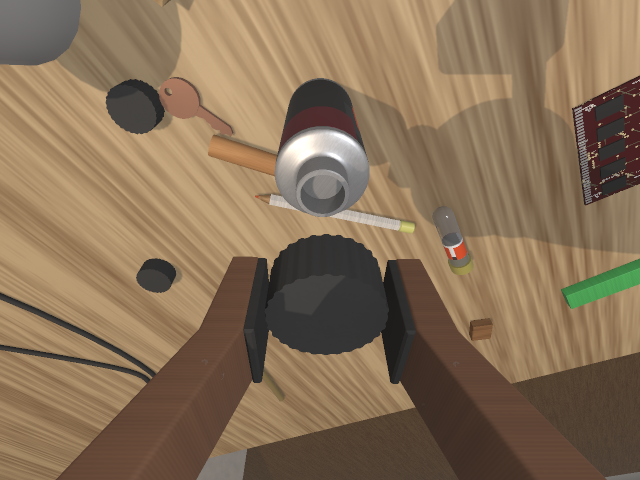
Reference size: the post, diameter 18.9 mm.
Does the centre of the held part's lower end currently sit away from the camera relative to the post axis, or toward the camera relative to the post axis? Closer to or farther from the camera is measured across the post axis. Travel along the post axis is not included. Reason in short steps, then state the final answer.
Leading end at (325, 277), post at (322, 195)
Gap along the axis ≈ 44.9 mm
Pushed straight on, it lands at (322, 184)
Its miss has a component of 11.0 px toward the camera
Scale that way ≈ 2.58 px/mm
Offset = 11.0 / 2.58 = 4.3 mm
=> toward

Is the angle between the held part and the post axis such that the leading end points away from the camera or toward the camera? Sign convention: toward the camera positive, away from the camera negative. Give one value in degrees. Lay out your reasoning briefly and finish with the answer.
Leading end at (325, 277)
10 mm back along its center line: (326, 311)
If it were straight, that would be at (326, 311)
The difference has a component of 0.0 px away from the camera
At about 3.16 px/mm, that's 0.0 / 3.16 = 0.0 mm
Its rear end leans asin(0.0 / 10) = 0° that way
=> 0
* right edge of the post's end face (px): (350, 194)
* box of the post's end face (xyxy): [295, 170, 350, 217]
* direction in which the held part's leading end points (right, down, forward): [-0.01, -0.61, 0.79]
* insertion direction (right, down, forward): [-0.01, -0.61, 0.79]
